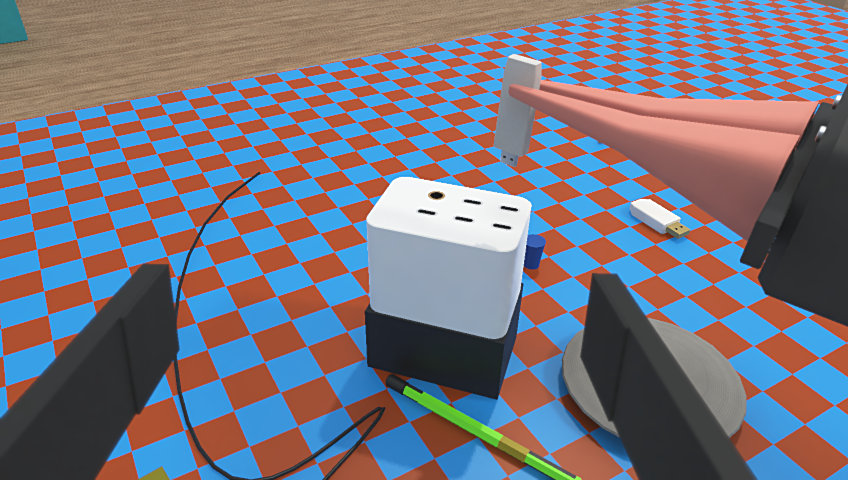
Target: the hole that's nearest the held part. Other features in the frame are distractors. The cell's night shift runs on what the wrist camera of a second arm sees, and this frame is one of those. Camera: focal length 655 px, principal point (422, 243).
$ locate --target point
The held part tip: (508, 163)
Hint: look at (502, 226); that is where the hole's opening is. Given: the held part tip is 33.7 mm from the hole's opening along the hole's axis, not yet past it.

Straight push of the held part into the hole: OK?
Not yet. Tilt the held part's tail end 3° left, pivoting on its tip. Twist it 17° counterclockwise, as seen from its tail end. Shift the held part 1 mm towards the camera. Then slide it straight in.
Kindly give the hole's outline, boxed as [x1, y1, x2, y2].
[492, 223, 511, 229]
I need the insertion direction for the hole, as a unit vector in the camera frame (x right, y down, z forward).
[-0.01, 0.81, 0.59]
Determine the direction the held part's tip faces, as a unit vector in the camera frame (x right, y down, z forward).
[-0.06, 0.82, 0.57]
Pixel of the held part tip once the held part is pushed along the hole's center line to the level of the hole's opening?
(501, 225)
